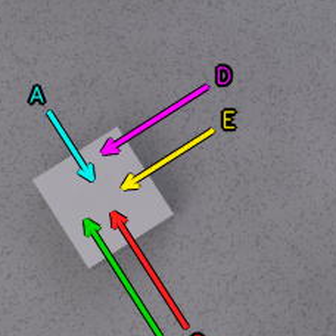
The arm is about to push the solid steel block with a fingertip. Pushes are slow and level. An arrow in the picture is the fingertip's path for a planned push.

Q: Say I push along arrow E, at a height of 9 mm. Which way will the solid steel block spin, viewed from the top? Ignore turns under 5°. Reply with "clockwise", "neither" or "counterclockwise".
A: neither
